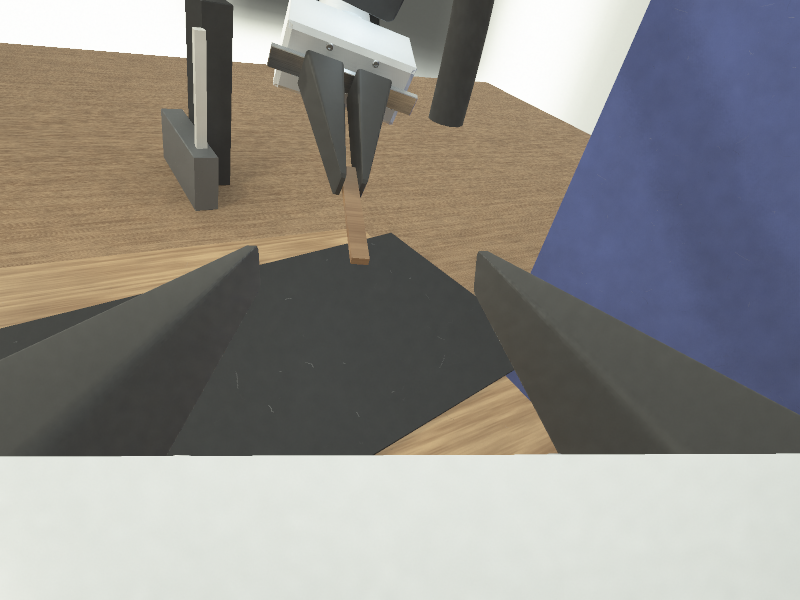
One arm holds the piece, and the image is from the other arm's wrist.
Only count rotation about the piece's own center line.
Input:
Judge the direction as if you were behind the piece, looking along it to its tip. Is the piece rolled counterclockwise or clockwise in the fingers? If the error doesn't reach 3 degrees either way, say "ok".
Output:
Clockwise
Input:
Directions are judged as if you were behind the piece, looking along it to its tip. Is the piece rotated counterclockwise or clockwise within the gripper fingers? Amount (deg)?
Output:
9 degrees clockwise
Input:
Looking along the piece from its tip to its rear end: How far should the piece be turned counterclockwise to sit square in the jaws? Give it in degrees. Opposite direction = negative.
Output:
-9
